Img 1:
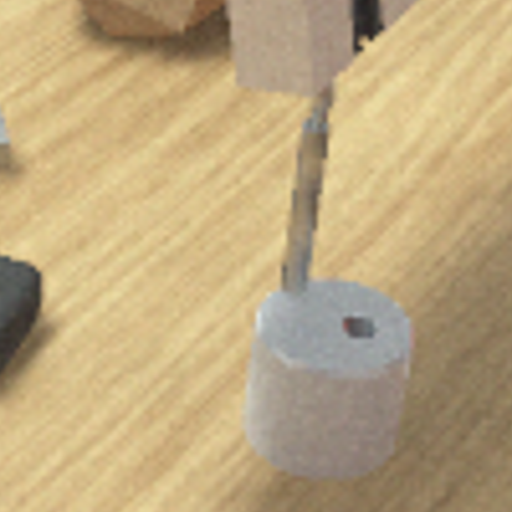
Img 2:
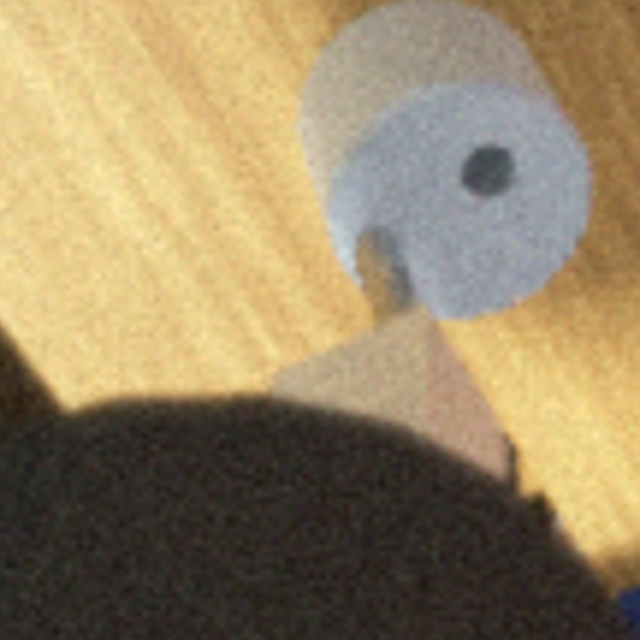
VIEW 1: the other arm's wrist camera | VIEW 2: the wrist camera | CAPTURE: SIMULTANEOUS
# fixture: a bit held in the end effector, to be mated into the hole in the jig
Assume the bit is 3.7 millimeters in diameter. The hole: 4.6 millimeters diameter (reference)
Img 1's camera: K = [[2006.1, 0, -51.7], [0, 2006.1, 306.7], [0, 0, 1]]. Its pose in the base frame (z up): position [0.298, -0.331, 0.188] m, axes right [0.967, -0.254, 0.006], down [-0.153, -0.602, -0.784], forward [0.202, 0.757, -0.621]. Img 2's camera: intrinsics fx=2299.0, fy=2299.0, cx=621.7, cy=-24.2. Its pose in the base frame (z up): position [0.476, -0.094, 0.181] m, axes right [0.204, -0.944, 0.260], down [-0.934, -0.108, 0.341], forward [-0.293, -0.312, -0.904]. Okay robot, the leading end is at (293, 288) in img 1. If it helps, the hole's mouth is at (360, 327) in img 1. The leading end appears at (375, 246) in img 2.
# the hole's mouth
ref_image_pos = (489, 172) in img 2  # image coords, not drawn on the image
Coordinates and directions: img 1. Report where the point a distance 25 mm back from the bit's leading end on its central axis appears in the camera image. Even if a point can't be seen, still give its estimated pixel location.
(315, 132)

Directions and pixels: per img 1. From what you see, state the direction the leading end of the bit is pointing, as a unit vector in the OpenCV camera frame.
[-0.01, 0.80, 0.60]

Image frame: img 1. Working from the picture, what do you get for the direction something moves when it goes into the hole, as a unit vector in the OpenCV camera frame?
[-0.01, 0.78, 0.62]

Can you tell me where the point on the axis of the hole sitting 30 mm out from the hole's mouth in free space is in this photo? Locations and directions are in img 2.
(581, 358)

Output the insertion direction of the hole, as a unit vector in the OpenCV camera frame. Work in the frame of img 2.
[-0.26, -0.34, 0.90]

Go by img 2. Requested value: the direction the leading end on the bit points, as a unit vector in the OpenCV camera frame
[-0.24, -0.33, 0.92]

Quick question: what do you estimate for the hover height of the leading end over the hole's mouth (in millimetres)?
1 mm

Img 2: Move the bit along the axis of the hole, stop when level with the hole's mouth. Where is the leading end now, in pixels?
(372, 237)

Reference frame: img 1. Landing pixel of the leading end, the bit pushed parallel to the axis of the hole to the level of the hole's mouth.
(292, 297)

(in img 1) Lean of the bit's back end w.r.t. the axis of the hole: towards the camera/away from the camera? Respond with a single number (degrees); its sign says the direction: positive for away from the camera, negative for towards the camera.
1.7

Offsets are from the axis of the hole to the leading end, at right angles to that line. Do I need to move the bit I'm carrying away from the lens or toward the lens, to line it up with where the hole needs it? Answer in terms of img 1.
I need to move it toward the lens.

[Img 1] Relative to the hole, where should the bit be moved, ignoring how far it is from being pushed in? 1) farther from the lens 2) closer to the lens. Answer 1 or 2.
2

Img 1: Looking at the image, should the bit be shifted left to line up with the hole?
No

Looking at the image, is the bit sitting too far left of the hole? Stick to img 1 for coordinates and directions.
Yes
